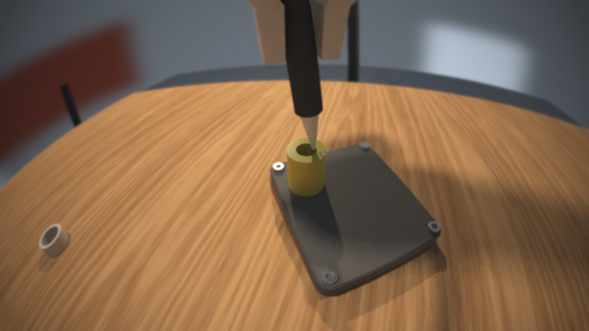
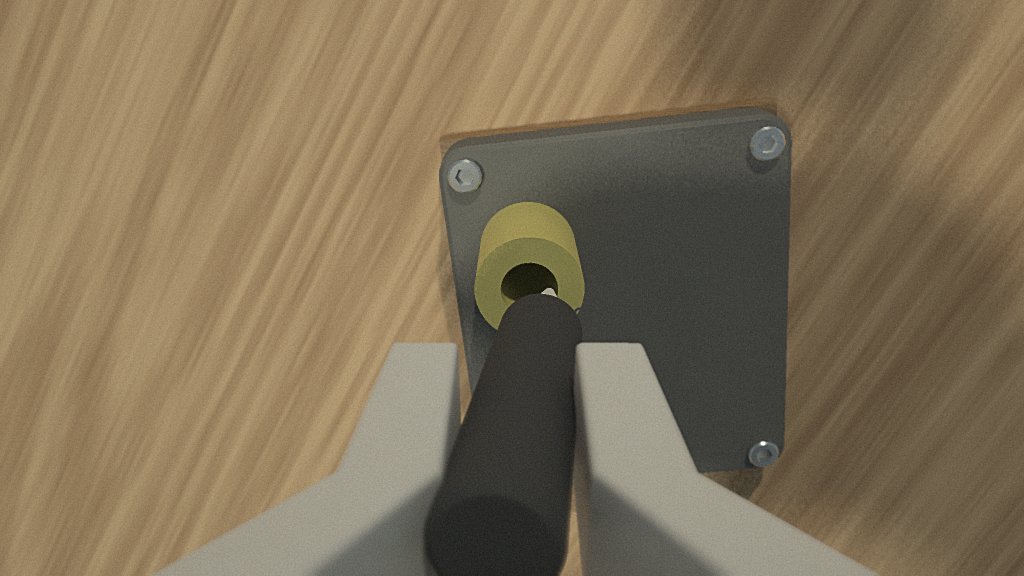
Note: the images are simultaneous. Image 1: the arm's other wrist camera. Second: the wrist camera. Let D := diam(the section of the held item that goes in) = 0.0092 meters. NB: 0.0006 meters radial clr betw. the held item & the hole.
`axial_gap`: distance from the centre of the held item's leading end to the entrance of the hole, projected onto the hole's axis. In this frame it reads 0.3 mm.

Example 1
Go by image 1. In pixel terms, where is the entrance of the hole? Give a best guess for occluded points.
(306, 149)
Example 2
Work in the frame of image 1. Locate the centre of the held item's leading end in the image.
(313, 148)
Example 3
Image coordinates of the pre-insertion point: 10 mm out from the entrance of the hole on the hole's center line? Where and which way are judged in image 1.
(306, 132)
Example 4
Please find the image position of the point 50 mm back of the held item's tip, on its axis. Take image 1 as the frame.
(299, 45)
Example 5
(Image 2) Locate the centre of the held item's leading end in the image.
(549, 292)
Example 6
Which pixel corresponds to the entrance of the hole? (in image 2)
(529, 289)
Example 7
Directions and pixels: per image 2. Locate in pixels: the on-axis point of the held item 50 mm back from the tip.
(521, 420)
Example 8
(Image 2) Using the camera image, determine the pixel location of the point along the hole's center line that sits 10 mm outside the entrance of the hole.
(530, 312)
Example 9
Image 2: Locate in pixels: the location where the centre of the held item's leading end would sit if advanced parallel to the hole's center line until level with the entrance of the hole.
(549, 292)
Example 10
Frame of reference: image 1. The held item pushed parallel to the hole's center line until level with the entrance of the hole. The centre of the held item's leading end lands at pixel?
(313, 149)
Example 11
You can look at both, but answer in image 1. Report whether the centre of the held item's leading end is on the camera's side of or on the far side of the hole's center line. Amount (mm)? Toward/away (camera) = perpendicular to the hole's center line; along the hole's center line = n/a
Far side, 1 mm
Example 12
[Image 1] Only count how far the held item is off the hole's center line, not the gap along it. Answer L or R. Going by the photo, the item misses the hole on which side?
R
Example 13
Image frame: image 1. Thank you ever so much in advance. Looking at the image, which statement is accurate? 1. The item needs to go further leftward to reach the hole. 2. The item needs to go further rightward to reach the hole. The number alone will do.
1
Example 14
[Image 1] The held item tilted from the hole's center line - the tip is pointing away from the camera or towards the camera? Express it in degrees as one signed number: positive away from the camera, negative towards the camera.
-3
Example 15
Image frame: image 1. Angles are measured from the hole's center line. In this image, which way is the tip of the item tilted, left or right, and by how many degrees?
Right, 7 degrees
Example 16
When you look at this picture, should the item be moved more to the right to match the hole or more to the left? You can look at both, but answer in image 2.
left
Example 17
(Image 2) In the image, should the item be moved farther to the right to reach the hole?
No
